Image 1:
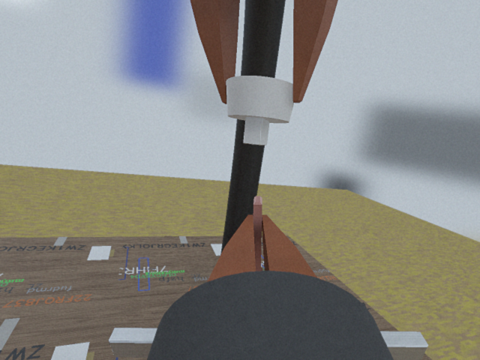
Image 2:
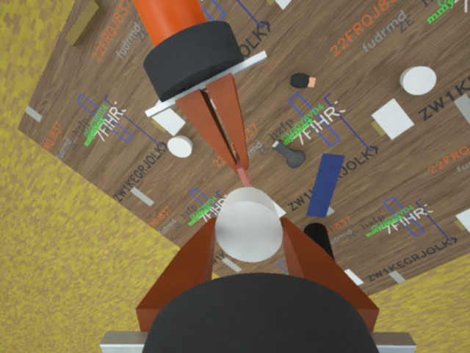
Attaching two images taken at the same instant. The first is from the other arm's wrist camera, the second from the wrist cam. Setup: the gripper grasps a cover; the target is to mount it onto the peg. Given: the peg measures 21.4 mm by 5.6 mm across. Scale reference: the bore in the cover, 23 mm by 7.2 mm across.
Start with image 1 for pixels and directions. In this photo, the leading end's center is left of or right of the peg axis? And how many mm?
2 mm left
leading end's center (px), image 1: [255, 144]
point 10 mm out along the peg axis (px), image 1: [258, 184]

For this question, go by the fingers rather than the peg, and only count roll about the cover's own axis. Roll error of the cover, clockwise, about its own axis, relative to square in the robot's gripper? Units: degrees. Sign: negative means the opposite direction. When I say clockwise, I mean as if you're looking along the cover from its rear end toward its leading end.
-10

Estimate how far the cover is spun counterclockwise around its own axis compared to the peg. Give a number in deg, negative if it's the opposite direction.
-11

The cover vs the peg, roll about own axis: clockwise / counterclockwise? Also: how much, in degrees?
11 degrees clockwise
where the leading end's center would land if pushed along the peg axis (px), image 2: [246, 178]
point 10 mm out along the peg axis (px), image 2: [244, 184]
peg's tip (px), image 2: [244, 179]
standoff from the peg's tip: 37 mm

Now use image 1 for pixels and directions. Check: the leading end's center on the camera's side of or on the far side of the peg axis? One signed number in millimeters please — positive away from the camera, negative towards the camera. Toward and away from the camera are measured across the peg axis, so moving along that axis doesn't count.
0
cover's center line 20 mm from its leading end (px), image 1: [259, 113]

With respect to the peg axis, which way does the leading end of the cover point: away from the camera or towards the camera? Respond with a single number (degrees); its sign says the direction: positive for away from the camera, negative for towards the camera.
0
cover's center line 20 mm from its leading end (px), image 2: [249, 217]

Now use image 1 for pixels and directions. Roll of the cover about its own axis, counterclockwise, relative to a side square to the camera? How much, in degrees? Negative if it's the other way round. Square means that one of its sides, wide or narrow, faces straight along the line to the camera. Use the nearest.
-12
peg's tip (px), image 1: [258, 198]
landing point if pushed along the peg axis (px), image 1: [254, 198]

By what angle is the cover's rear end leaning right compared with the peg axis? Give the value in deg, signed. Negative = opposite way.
+5

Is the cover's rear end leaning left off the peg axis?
no
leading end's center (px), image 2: [249, 201]
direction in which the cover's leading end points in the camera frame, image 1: [-0.10, 0.98, 0.16]

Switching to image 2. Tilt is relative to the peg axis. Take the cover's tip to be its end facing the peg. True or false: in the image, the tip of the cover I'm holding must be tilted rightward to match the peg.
False

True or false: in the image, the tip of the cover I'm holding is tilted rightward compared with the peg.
True
